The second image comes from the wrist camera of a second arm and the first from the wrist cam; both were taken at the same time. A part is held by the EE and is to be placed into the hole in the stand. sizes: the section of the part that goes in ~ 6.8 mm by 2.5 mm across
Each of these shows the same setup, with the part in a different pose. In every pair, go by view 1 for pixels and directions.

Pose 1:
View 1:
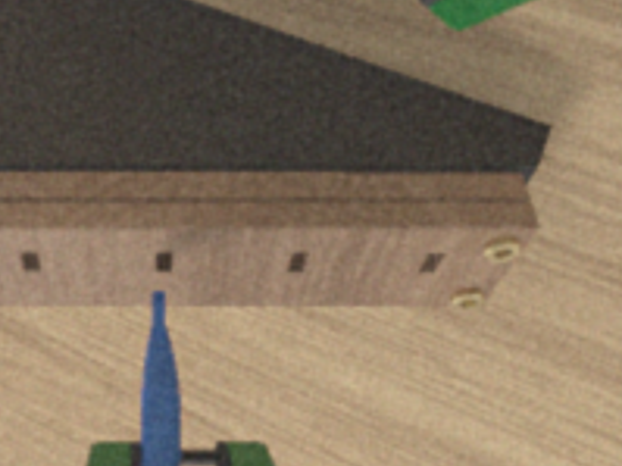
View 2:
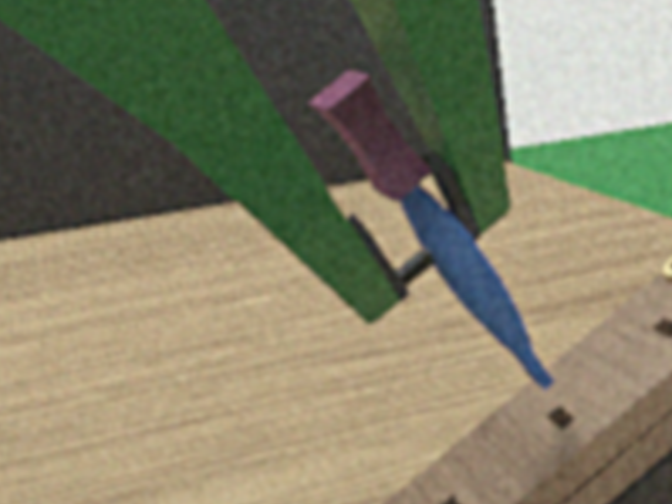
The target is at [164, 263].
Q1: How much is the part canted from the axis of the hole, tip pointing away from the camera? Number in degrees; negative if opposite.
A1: 0

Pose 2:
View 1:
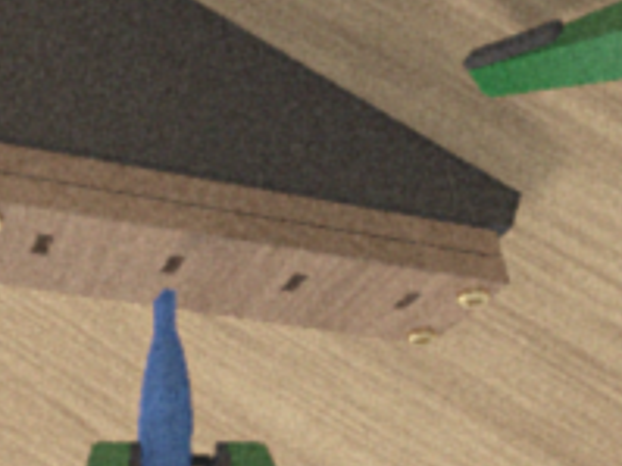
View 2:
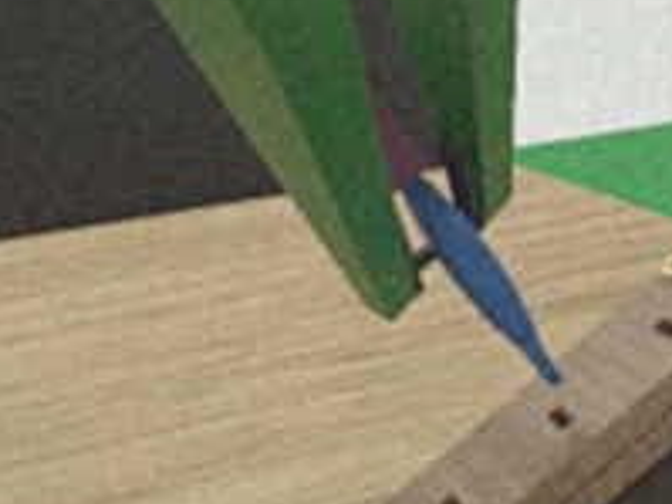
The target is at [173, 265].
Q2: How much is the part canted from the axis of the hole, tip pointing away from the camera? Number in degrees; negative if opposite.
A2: -4

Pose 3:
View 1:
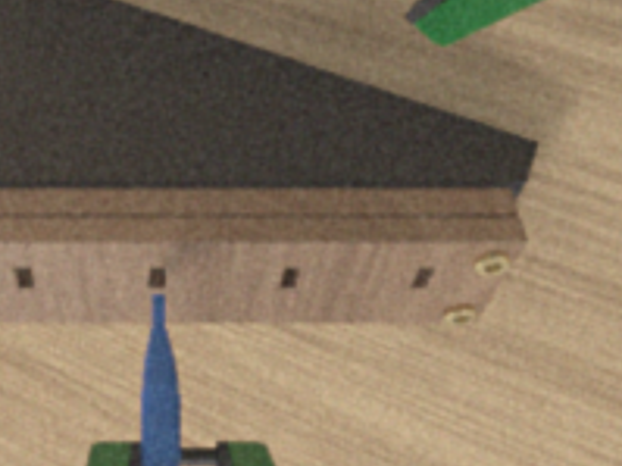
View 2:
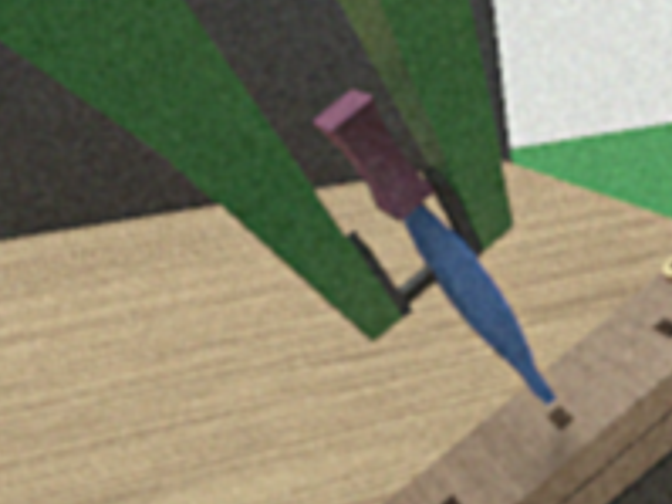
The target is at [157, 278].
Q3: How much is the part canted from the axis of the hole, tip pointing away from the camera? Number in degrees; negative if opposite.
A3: 0

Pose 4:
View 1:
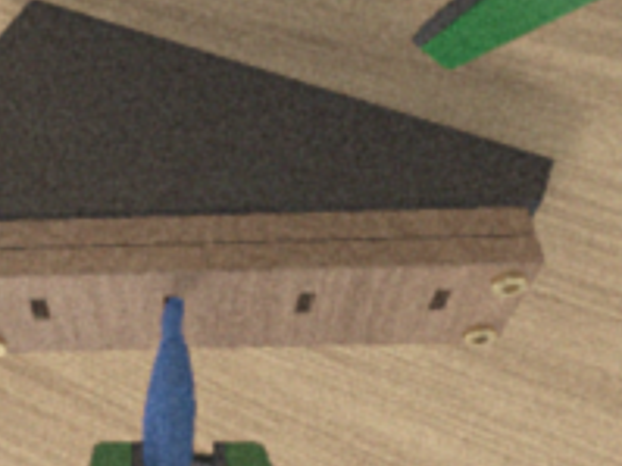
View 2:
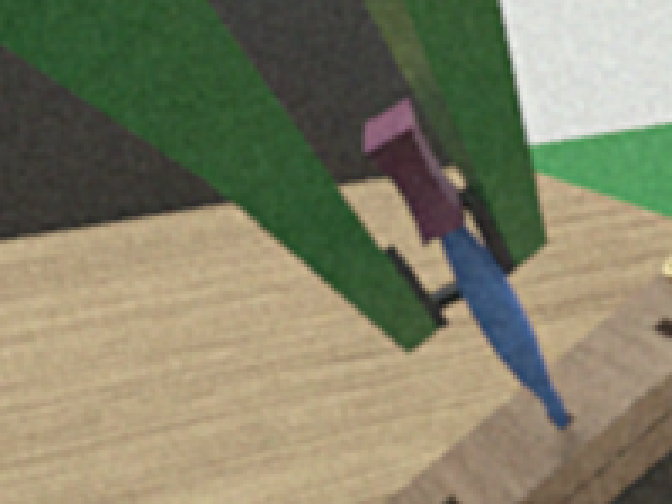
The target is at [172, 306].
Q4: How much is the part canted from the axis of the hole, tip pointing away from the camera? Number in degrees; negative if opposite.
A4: 3

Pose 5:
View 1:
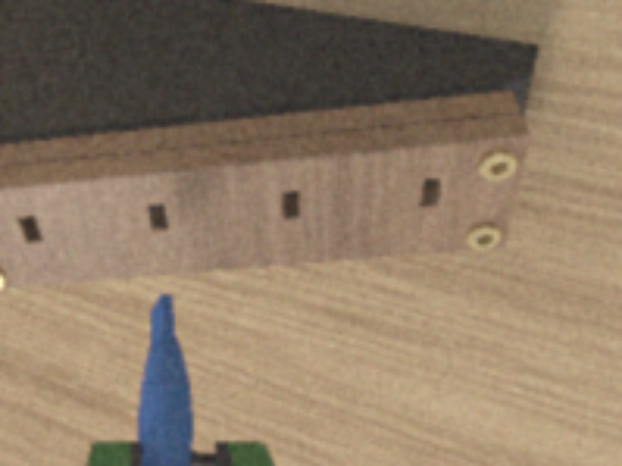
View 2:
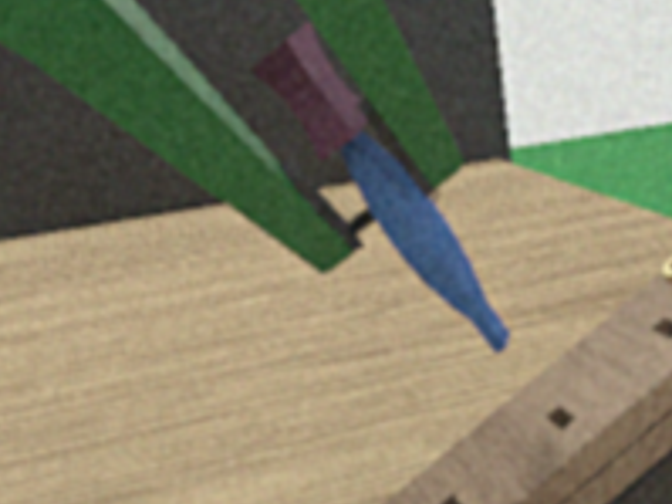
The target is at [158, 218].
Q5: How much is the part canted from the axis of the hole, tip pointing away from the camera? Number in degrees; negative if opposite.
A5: -7

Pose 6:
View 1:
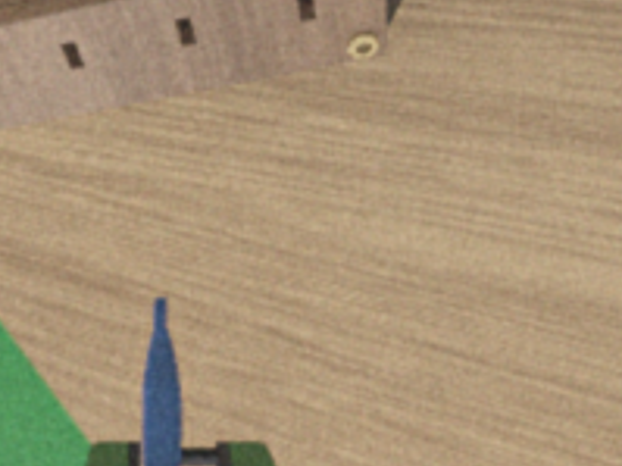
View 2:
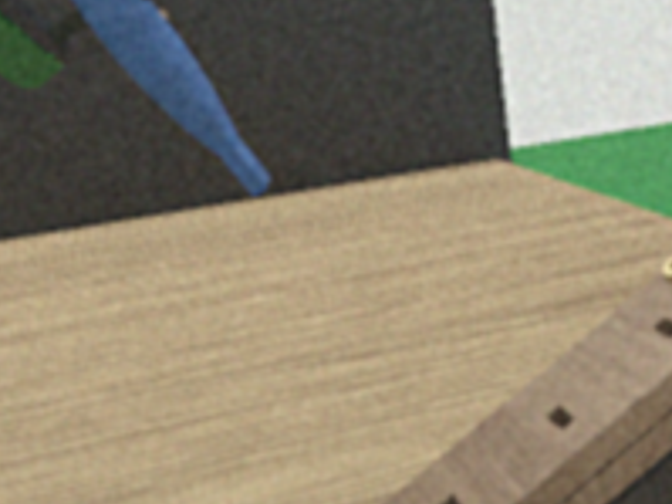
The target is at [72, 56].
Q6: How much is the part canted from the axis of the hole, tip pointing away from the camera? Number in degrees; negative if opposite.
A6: 0
